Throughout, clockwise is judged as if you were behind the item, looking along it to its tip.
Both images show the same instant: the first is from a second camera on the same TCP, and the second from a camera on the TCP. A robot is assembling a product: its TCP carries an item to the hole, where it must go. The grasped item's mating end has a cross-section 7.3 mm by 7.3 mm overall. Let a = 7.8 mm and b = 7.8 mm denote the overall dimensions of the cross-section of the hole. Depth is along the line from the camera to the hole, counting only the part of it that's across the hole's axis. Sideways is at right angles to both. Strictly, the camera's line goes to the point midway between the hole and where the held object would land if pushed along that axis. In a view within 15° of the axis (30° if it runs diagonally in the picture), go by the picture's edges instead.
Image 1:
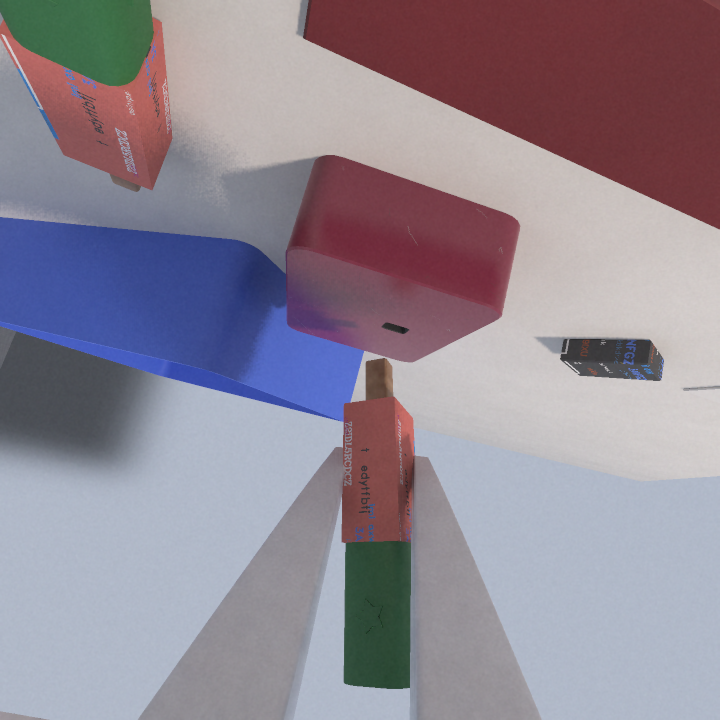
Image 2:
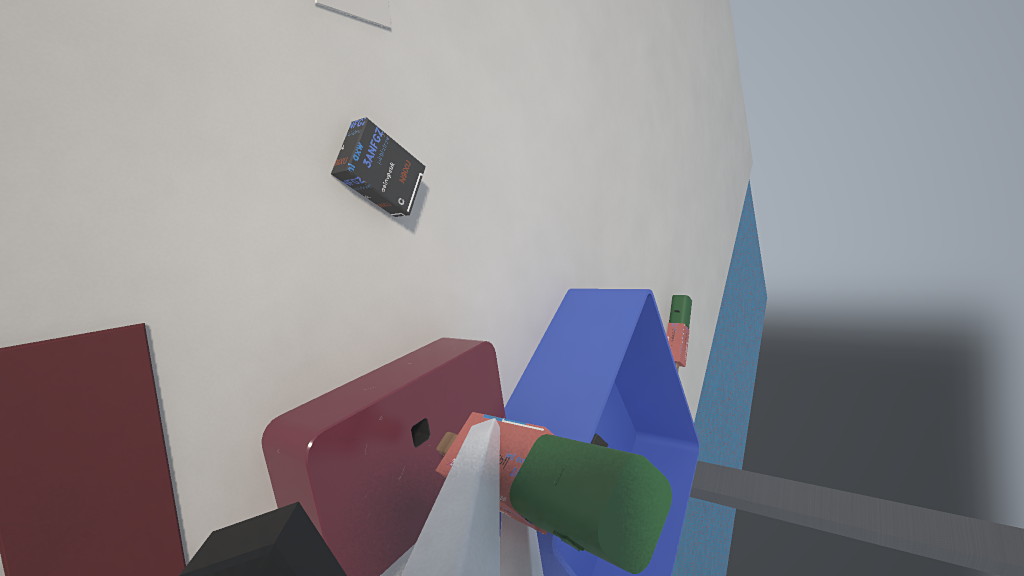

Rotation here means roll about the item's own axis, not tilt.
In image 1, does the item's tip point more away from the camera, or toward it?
away
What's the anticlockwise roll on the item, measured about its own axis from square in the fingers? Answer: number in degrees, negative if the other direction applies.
20
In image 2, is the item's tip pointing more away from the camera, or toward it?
away
